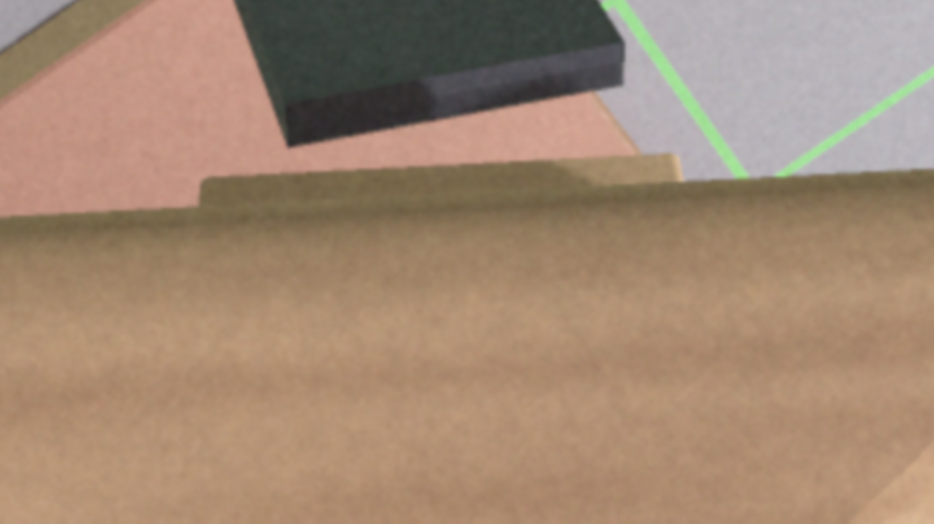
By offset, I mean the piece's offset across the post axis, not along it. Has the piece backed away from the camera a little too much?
No
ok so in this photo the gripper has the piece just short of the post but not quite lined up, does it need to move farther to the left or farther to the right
farther to the right
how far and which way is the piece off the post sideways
3.6 mm left
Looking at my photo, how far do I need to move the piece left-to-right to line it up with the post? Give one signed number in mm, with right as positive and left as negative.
+3.6 mm
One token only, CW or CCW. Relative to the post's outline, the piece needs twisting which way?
CW
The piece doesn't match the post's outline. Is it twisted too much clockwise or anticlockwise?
anticlockwise
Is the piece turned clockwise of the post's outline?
No.
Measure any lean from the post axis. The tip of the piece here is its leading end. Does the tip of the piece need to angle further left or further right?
Further left
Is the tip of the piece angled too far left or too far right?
Too far right
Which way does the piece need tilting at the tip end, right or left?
Left
